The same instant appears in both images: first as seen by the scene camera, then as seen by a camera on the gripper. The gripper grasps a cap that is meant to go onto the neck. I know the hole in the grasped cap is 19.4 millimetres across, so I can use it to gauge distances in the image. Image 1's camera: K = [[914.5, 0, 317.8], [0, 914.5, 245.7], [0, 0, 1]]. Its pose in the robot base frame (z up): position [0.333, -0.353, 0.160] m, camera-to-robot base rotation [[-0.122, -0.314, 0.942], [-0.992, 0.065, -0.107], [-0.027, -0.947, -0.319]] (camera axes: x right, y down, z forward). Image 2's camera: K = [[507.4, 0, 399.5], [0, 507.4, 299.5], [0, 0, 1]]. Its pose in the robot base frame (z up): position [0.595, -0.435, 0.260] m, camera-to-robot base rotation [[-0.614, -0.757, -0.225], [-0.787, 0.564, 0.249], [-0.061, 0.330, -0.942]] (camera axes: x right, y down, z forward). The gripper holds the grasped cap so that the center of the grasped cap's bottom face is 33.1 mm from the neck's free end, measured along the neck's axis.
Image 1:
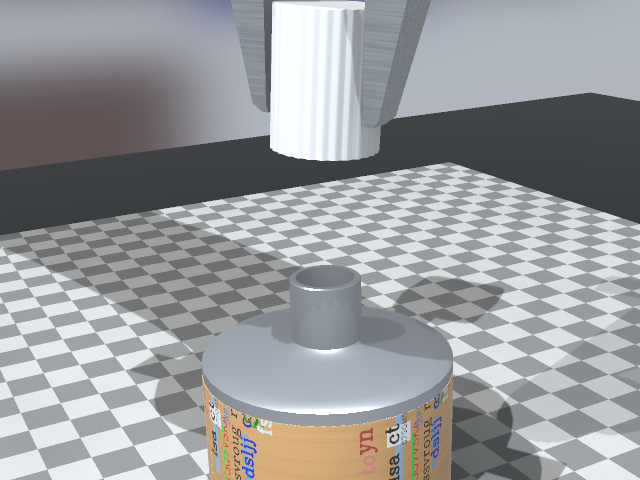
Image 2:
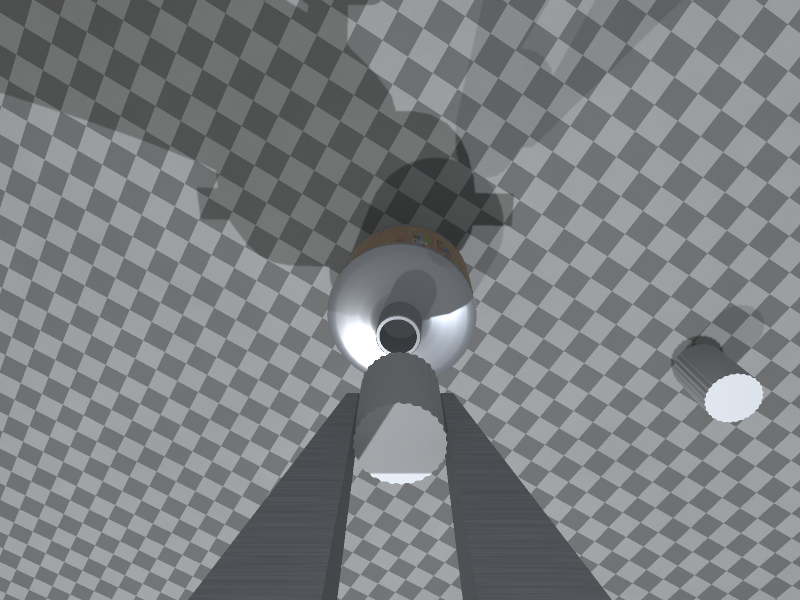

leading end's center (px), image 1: [324, 147]
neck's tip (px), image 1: [325, 276]
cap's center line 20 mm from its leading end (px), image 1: [327, 58]
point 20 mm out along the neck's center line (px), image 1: [322, 197]
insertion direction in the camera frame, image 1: [0.03, 0.95, 0.32]
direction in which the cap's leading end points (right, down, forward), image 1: [-0.03, 0.94, 0.33]
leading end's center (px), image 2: [400, 387]
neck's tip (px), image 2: [398, 336]
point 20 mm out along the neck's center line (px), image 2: [394, 359]
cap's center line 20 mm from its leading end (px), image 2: [400, 420]
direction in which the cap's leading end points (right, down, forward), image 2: [0.00, -0.31, 0.95]
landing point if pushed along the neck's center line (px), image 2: [405, 344]
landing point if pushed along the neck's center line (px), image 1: [328, 282]
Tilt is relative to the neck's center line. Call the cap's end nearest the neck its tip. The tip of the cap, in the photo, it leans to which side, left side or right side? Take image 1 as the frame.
left
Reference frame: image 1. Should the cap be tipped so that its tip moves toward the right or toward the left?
Its tip should move toward the right.
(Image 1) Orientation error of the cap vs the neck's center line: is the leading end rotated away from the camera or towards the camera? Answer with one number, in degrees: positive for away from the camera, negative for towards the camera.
1
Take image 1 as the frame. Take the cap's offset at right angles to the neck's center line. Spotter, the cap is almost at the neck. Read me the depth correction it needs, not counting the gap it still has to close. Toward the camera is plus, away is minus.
-4.3 mm
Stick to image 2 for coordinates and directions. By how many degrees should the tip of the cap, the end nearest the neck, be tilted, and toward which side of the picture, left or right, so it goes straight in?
3° to the right
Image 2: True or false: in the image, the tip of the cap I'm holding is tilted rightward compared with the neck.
False
